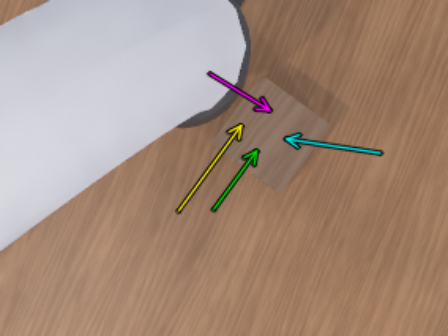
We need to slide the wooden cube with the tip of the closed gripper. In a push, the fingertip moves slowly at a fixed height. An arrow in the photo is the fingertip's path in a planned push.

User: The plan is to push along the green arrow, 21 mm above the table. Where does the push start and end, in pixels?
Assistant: From (213, 209) to (256, 151)

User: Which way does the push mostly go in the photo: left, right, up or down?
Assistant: up

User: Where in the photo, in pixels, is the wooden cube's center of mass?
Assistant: (269, 135)

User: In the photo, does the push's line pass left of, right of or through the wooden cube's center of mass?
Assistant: Through it

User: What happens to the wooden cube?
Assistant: It slides along with almost no turn.
